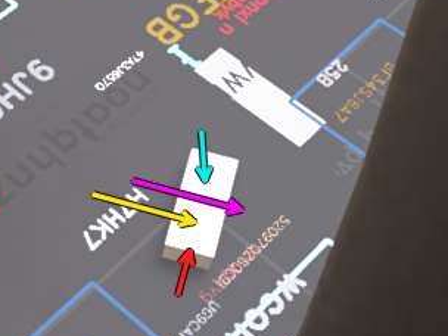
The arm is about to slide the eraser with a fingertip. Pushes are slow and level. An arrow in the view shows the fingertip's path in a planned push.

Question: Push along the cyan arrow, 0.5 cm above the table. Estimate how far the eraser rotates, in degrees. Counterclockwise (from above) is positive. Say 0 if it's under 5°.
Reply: 0
